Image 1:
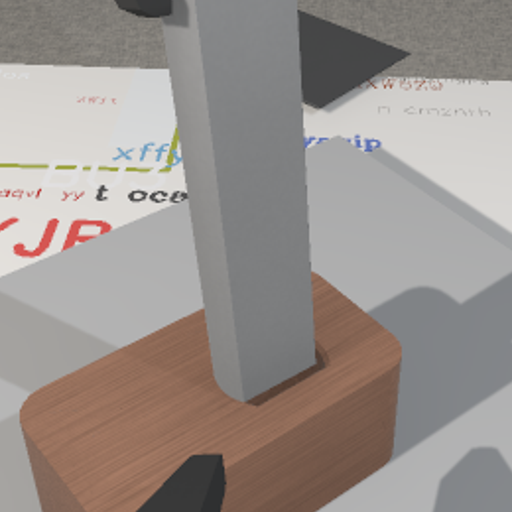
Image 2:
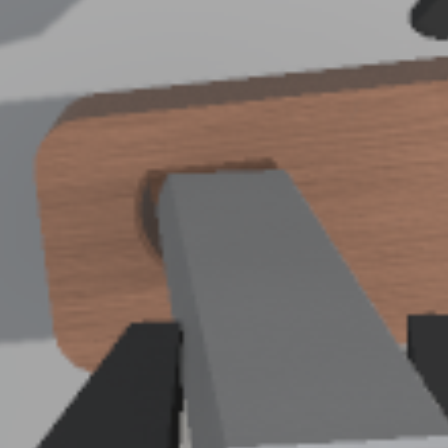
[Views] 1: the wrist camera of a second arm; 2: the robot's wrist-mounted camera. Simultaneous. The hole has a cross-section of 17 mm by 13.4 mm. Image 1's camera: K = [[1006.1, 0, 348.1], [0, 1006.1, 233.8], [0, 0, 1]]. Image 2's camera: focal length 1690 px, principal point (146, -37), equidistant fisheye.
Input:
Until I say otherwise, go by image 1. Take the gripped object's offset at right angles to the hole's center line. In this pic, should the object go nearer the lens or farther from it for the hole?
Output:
Farther
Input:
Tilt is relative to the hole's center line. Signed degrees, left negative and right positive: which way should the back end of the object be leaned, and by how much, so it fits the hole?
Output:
+3°
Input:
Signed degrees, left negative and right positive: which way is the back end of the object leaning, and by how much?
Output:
-3°
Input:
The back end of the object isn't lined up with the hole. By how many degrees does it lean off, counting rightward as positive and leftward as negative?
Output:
-3°
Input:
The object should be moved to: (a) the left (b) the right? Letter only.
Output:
b
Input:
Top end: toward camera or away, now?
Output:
toward
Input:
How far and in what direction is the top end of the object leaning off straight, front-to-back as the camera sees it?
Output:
2° toward the camera
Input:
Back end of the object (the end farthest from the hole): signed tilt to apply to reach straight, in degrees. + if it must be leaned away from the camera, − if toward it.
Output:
2°
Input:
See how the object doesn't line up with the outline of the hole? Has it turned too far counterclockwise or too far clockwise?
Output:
clockwise
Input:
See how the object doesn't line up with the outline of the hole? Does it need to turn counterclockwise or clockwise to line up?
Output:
counterclockwise
